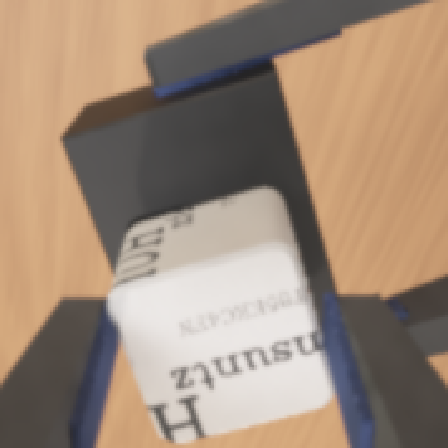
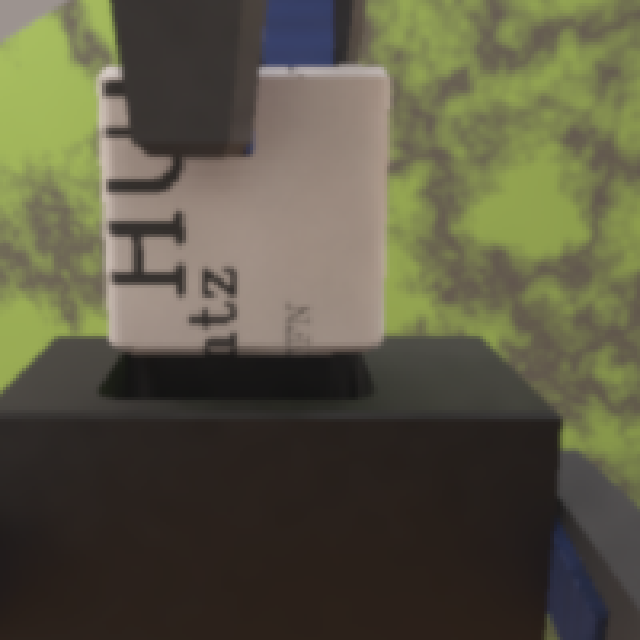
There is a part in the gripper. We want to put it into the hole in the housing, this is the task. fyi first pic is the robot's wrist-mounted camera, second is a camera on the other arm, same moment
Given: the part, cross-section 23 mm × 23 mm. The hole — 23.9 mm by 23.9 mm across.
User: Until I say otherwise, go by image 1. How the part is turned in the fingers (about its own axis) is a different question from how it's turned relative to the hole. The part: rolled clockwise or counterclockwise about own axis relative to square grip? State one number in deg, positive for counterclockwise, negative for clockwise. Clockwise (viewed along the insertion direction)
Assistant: 16
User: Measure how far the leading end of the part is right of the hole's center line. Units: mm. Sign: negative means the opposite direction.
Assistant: 0
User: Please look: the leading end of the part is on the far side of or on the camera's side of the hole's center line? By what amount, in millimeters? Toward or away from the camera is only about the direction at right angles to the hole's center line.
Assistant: camera's side, 1 mm
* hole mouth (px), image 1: (221, 273)
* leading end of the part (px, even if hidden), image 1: (222, 277)
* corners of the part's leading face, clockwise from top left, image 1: (126, 231), (274, 187), (313, 322), (174, 359)
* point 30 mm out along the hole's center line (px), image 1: (222, 373)
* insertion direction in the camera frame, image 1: [0.00, -0.41, 0.91]
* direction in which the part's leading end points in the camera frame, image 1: [0.00, -0.41, 0.91]
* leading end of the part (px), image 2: (248, 328)
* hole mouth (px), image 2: (239, 367)
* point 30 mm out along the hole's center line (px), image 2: (237, 27)
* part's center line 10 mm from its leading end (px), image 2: (247, 218)
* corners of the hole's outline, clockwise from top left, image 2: (128, 341), (356, 341), (380, 400), (90, 400)
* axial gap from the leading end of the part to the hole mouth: 4 mm
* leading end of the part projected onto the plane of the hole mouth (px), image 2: (248, 368)
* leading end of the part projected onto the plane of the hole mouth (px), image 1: (222, 267)
